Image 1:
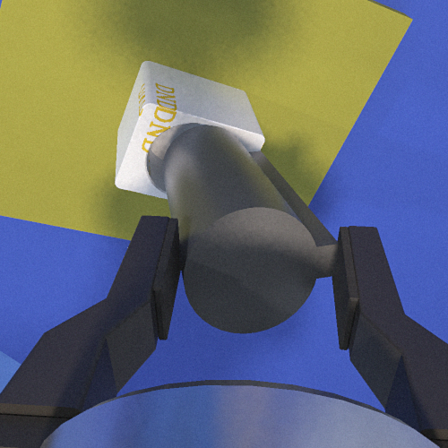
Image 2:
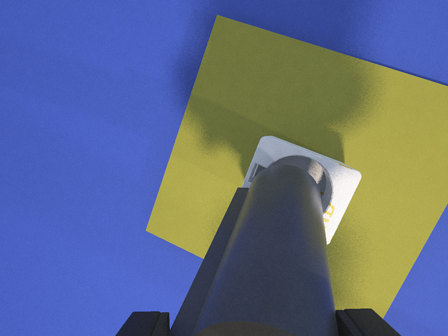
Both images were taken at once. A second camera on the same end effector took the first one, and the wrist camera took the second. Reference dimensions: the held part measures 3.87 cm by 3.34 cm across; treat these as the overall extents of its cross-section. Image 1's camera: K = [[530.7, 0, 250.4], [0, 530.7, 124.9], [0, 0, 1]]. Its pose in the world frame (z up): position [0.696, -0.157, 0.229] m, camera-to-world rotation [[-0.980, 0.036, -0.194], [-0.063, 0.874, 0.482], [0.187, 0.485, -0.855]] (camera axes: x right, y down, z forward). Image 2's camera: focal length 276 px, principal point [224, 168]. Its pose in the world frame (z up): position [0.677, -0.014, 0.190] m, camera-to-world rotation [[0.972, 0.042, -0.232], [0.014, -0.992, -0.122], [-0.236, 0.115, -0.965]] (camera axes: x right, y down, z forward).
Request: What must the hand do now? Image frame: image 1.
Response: Tilt the held part's back end 4 deg left and 15 deg farther from the camera, pivoting on its leading end. Roll it 22 deg clockwise, as seen from its back end. Move the held part 5 mm left and 1 mm farther from the camera. Then guide it straight in.
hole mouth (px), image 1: [190, 162]
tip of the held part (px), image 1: [205, 167]
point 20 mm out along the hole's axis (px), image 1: [195, 191]
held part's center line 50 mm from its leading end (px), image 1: [229, 218]
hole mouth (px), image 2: [294, 190]
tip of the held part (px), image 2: [283, 196]
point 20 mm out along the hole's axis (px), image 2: [295, 199]
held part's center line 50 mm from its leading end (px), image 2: [274, 271]
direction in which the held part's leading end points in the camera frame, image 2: [0.25, -0.37, 0.89]
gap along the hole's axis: 7 mm
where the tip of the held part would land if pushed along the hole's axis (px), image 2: [283, 193]
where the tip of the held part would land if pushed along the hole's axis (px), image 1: [203, 157]
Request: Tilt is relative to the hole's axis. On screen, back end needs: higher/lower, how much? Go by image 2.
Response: Higher, 15°
